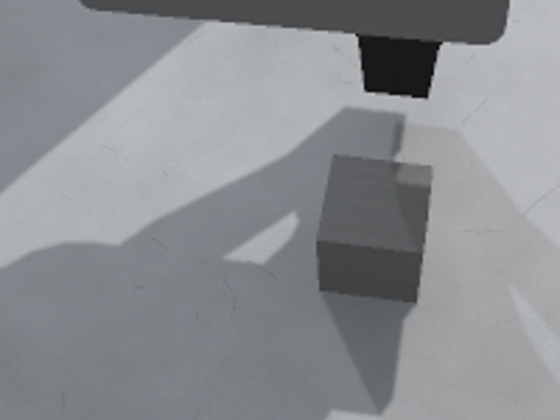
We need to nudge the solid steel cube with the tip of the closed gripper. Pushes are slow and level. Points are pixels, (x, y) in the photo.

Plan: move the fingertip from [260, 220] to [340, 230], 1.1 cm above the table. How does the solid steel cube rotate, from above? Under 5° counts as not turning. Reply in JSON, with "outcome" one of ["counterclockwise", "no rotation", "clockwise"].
{"outcome": "no rotation"}
